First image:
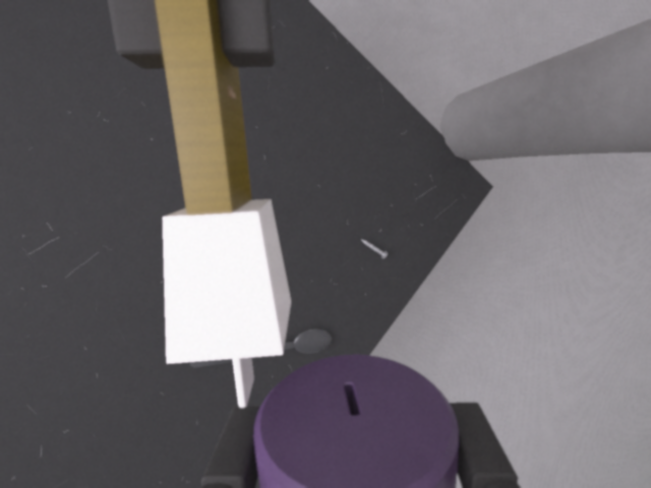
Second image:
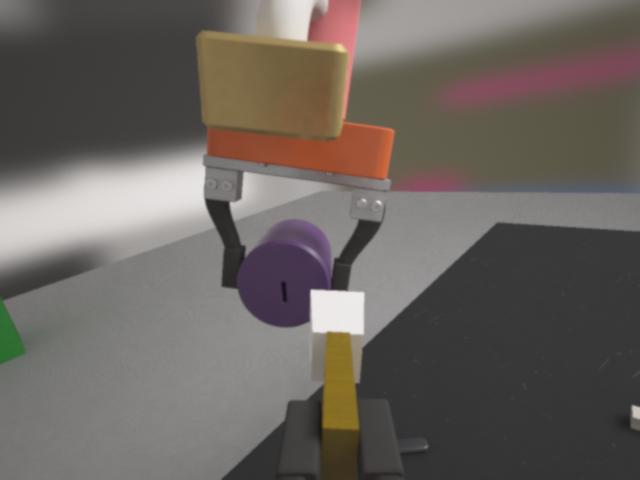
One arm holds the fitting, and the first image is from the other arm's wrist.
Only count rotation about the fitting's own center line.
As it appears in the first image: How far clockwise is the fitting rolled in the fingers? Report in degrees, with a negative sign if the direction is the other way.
4
